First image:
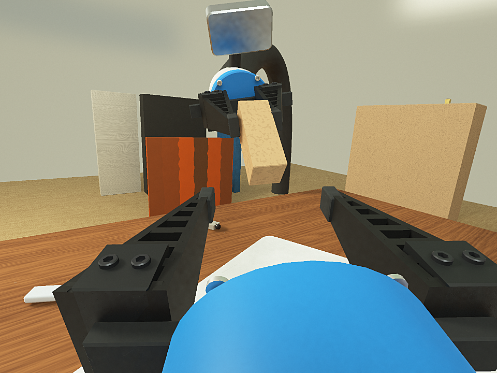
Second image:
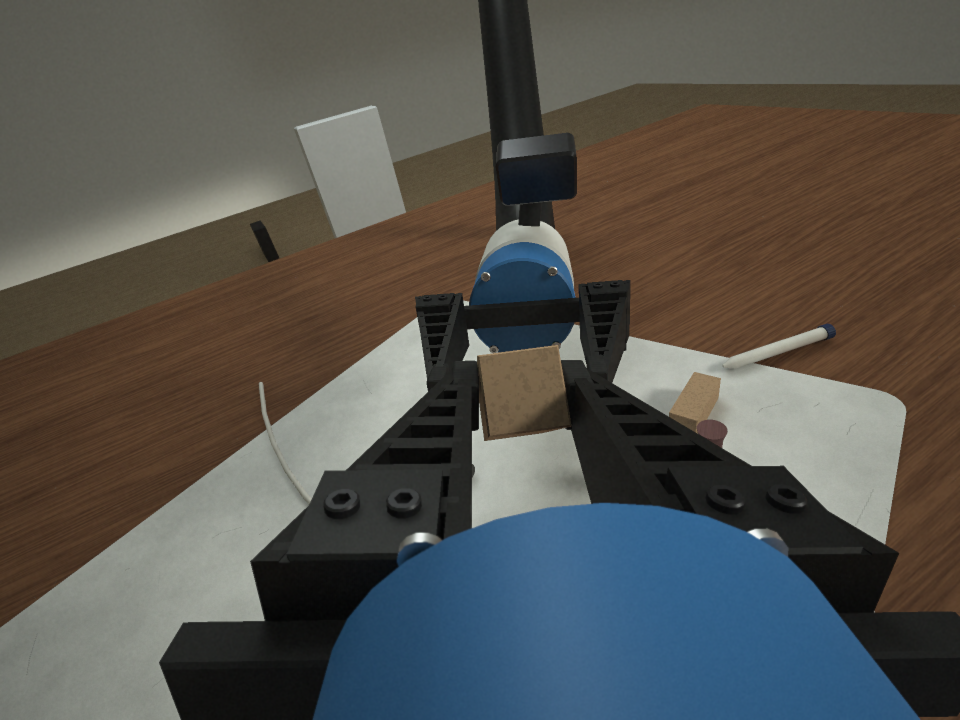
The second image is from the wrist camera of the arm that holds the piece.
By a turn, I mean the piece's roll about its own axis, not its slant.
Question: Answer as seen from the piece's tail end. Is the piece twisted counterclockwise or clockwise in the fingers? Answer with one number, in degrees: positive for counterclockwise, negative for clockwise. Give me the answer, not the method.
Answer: 7
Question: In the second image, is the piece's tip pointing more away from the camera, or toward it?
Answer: Away
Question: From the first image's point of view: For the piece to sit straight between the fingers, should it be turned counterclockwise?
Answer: Yes
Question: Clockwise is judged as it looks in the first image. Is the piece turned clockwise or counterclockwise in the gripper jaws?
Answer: Clockwise
